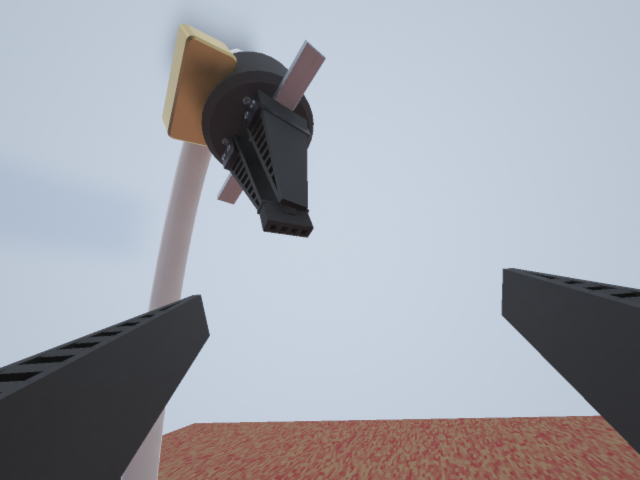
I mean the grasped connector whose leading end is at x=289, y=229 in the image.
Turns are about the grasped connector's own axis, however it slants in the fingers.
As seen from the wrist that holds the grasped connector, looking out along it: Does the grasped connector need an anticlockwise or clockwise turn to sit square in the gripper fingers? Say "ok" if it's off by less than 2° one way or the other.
anticlockwise
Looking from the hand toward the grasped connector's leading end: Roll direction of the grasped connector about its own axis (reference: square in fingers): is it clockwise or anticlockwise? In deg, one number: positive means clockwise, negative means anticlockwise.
10
